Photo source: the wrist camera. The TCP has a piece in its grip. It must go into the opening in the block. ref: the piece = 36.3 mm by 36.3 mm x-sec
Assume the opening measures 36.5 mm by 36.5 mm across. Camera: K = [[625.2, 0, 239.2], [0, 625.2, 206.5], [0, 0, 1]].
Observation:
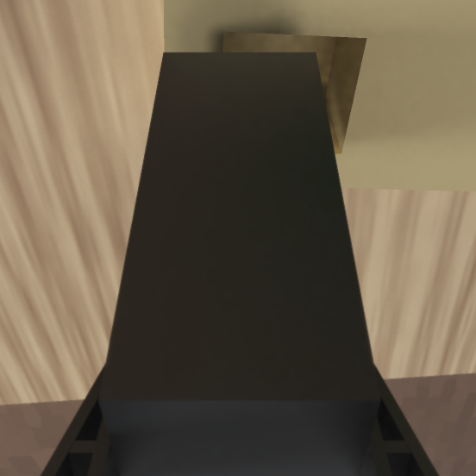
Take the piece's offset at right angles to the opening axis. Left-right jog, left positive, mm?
-13.1 mm
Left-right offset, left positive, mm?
13.1 mm
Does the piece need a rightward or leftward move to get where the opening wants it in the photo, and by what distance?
Rightward, 13.1 mm
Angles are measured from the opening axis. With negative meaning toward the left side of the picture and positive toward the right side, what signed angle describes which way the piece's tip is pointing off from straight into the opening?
+3°
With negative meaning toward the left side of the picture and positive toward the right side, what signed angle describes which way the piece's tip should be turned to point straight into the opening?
-3°
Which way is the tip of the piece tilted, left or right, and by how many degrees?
Right, 3 degrees
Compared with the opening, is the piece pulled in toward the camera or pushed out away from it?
Pulled in
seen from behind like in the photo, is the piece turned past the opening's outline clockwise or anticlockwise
anticlockwise
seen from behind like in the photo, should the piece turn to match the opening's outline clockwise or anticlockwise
clockwise
